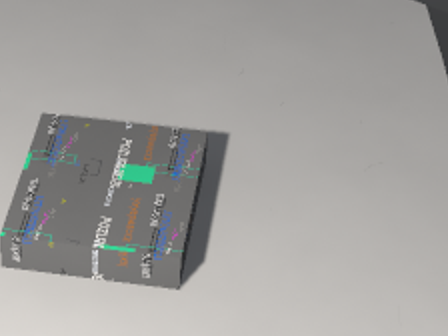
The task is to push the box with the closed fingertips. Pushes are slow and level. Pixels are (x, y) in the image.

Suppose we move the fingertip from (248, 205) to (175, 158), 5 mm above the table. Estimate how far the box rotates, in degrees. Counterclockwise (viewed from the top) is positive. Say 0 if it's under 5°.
22
